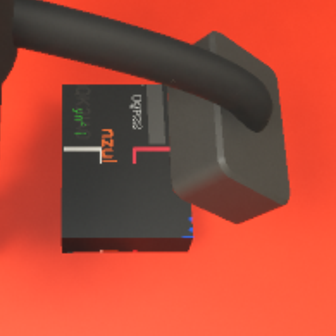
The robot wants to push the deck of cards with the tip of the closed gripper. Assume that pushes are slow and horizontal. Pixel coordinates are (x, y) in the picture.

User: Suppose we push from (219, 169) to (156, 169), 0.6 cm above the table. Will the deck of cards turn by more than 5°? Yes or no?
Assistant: No
